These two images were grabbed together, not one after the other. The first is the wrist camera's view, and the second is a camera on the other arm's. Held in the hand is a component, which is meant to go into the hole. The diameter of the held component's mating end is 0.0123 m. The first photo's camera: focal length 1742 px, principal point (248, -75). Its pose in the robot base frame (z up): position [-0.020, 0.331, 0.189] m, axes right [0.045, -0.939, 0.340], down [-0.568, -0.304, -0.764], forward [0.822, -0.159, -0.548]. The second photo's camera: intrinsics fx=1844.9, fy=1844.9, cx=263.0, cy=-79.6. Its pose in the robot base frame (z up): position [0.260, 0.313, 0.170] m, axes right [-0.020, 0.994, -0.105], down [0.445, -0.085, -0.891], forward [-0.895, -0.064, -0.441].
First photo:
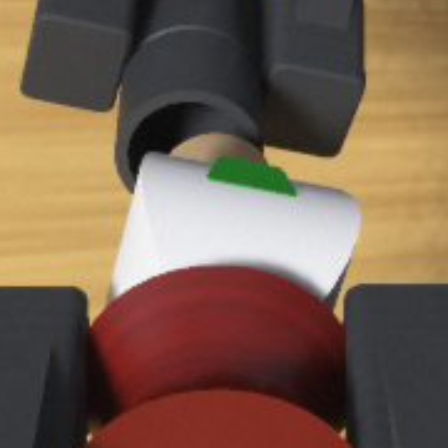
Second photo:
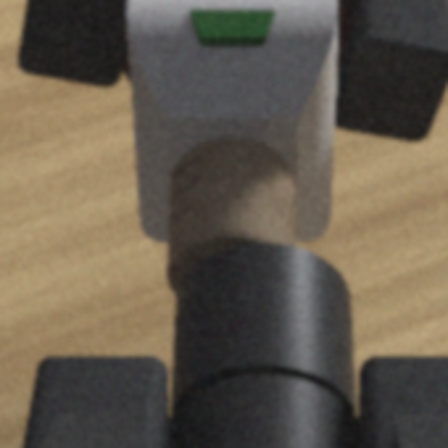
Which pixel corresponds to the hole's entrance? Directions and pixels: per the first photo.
(189, 155)
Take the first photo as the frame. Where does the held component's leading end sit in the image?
(215, 179)
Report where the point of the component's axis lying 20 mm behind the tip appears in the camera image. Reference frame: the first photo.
(216, 291)
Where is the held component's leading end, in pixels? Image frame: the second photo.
(230, 279)
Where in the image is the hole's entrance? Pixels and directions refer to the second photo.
(263, 303)
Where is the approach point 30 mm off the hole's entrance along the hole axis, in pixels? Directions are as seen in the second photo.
(263, 86)
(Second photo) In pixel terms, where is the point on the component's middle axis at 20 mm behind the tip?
(233, 132)
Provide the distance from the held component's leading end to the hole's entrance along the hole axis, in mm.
3
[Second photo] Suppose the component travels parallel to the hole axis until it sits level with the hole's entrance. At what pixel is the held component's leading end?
(230, 305)
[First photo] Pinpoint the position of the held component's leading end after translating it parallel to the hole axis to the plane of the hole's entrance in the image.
(215, 163)
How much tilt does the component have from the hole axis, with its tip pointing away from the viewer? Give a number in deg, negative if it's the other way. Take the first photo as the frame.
0
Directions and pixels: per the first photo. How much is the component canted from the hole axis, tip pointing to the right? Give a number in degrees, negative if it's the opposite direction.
0
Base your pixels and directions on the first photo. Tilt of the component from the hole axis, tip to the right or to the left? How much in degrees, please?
0°
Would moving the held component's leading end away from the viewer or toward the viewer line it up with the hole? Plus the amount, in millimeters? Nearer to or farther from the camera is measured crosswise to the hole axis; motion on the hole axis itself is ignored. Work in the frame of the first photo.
1 mm toward
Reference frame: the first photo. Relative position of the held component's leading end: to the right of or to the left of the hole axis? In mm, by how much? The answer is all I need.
3 mm right
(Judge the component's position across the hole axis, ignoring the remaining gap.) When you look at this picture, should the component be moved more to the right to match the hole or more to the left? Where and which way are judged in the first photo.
left
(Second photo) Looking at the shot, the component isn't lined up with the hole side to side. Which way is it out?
Left
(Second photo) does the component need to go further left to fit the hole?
no
